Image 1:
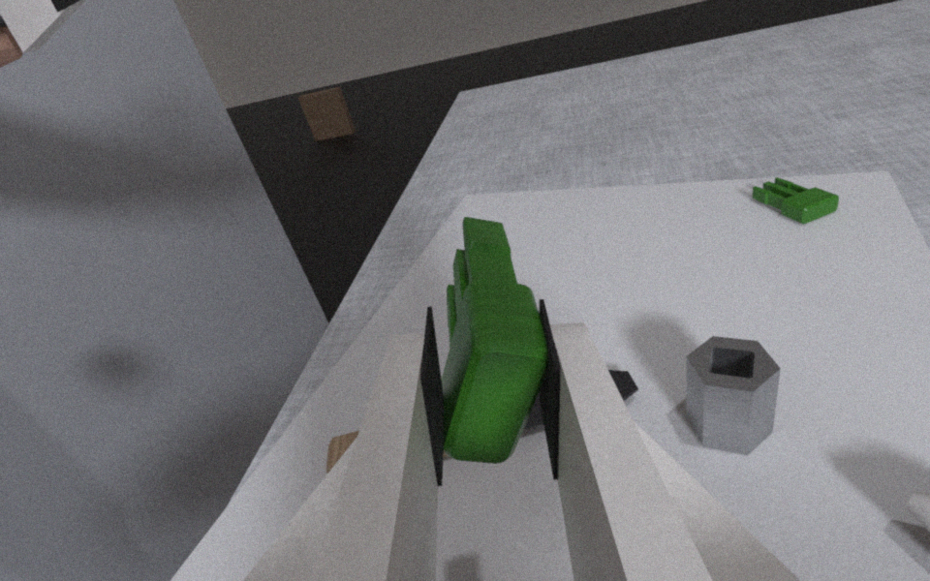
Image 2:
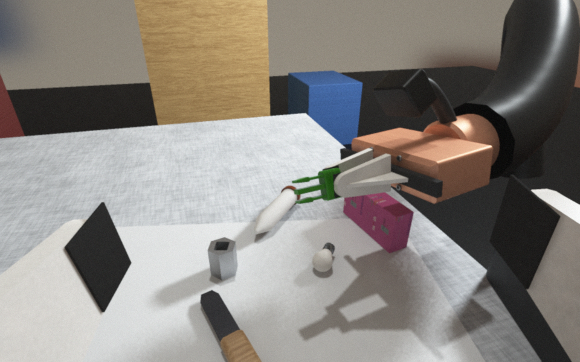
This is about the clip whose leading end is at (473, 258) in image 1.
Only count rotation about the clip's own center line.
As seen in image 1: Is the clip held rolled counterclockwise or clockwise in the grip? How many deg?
clockwise, 16.7 deg

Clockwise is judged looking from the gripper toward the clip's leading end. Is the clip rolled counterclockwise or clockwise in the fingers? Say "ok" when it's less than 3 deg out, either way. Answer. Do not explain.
clockwise

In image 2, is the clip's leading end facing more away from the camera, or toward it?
toward

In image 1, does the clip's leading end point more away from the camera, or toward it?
away

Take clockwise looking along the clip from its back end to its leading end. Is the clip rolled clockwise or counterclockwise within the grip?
clockwise
